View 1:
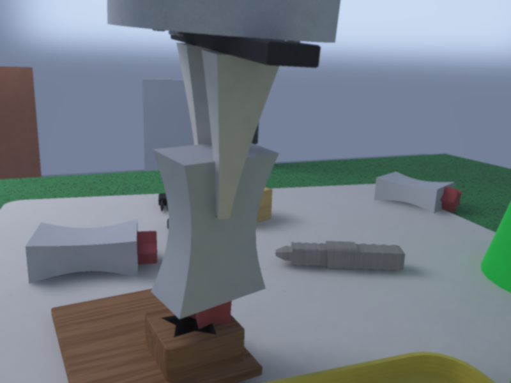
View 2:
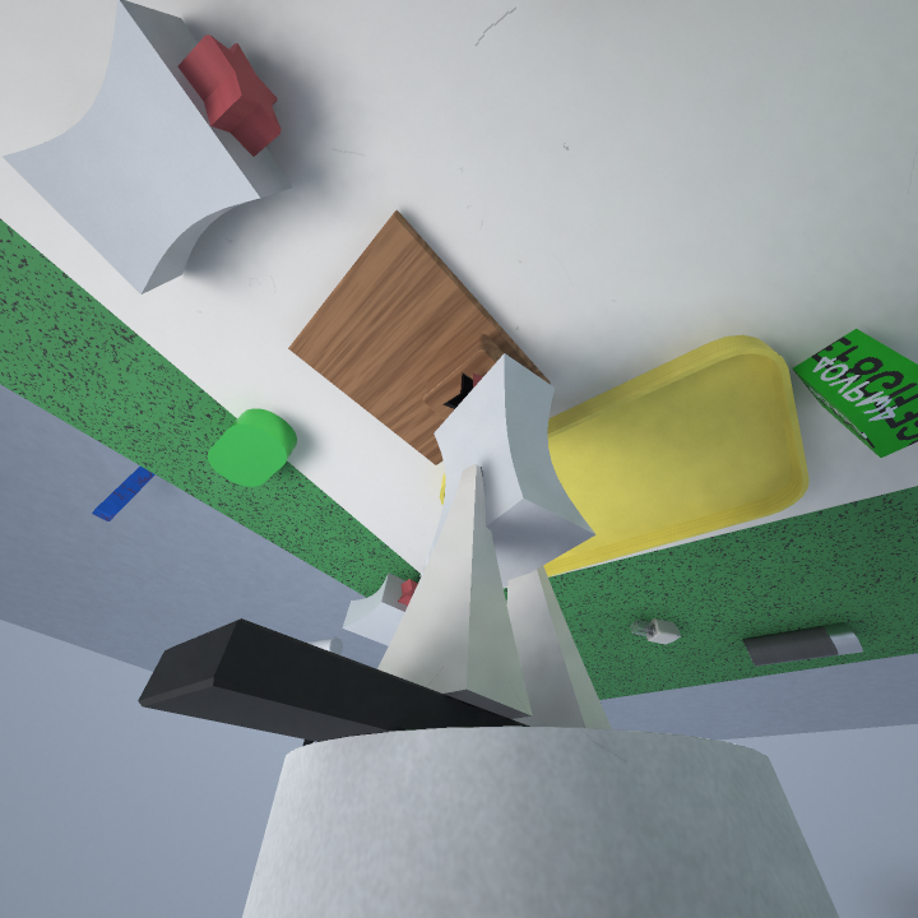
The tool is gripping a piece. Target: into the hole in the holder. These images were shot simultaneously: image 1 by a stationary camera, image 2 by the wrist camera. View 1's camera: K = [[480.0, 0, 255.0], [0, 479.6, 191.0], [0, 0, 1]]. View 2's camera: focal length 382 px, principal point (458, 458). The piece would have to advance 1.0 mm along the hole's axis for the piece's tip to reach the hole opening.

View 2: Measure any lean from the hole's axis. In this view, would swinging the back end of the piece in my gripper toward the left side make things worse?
No

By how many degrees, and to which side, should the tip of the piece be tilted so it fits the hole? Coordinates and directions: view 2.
4° to the right

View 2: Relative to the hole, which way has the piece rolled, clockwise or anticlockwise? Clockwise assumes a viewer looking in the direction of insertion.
Anticlockwise

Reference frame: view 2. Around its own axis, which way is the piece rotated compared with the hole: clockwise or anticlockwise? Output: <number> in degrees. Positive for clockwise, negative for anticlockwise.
-11

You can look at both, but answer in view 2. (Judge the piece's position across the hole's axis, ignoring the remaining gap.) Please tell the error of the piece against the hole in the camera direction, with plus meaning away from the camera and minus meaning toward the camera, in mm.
-5.7 mm

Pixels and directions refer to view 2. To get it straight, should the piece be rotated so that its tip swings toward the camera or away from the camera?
Away from the camera

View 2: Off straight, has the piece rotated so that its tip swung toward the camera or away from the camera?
Toward the camera

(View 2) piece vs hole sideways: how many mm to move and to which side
4.9 mm, left

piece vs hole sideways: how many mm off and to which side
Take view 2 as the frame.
4.9 mm, right
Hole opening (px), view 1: (193, 321)
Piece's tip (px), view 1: (208, 314)
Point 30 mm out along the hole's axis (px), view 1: (193, 259)
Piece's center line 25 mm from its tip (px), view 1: (211, 266)
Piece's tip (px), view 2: (489, 392)
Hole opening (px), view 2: (477, 402)
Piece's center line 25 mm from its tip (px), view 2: (492, 431)
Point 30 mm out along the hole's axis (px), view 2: (474, 445)
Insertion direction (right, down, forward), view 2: [0.08, -0.66, 0.75]
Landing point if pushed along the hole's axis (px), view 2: (489, 391)
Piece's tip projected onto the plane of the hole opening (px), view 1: (208, 316)
